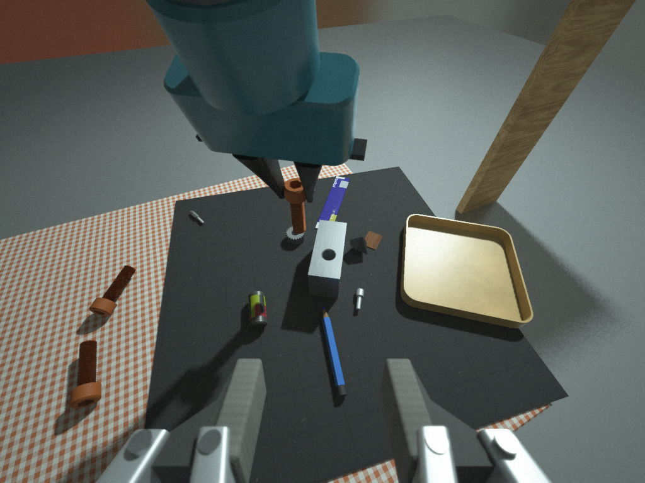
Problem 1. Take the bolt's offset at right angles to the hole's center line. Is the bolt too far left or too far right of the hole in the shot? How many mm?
Left, 36.1 mm

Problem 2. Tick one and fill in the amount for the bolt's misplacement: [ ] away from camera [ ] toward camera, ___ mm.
Away from camera, 9.2 mm

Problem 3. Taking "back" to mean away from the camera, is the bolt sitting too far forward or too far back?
too far back

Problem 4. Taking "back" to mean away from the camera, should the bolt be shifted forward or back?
forward
